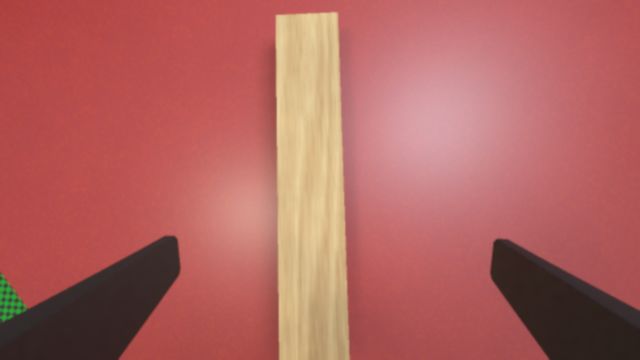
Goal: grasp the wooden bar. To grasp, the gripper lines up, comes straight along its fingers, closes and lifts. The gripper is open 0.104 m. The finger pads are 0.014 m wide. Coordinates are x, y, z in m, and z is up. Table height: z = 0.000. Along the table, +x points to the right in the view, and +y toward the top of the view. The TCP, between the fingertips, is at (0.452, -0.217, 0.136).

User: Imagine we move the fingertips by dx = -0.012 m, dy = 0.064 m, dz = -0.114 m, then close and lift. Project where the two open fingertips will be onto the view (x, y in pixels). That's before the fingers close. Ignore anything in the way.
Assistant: (237, 144) and (391, 144)

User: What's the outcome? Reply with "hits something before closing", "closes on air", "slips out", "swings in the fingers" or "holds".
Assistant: holds
